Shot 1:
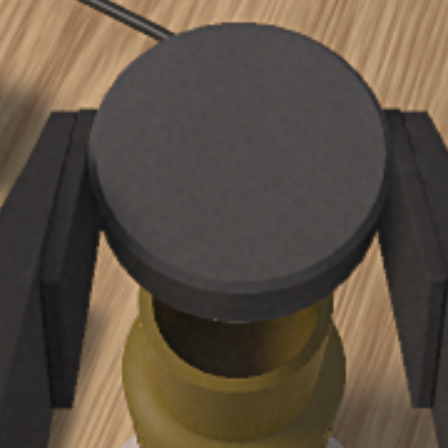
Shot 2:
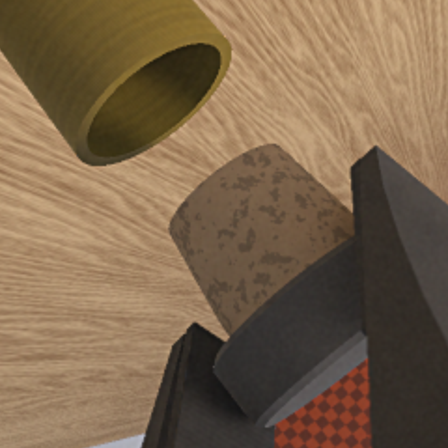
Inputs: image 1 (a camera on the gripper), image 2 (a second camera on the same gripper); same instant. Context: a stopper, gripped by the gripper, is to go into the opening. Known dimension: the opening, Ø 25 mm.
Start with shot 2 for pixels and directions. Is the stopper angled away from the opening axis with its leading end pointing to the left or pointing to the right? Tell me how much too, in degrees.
0°

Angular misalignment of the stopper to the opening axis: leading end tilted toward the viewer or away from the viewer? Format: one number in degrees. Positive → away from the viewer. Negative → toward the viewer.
0
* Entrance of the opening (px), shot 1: [236, 298]
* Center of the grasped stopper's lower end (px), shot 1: [237, 251]
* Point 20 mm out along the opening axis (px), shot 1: [237, 246]
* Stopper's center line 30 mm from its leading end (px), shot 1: [240, 149]
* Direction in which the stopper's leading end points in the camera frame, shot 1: [0.00, 0.52, 0.86]
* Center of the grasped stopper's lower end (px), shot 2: [226, 191]
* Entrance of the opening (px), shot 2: [155, 102]
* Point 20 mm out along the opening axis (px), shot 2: [233, 199]
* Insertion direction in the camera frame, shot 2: [-0.61, -0.77, 0.18]
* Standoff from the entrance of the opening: 18.4 mm
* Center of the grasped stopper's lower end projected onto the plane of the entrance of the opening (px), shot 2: [155, 102]
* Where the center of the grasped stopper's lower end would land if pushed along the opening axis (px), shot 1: [236, 298]
